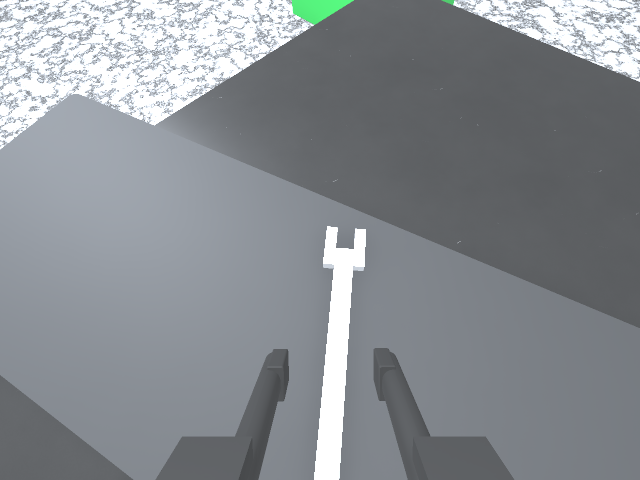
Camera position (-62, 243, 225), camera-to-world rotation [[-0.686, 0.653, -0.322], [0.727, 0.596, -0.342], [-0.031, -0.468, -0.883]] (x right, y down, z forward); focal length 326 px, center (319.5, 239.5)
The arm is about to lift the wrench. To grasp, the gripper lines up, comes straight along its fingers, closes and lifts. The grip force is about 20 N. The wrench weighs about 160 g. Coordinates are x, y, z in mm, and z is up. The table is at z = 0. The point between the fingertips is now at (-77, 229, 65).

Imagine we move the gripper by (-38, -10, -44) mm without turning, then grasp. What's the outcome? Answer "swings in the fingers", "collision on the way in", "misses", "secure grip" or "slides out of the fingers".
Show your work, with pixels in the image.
Open fingertips: (329, 315) and (391, 314)
Their height above the table: 20 mm
Way in: clear.
Between the pads: nothing. They close 10 mm short of it.
Answer: misses
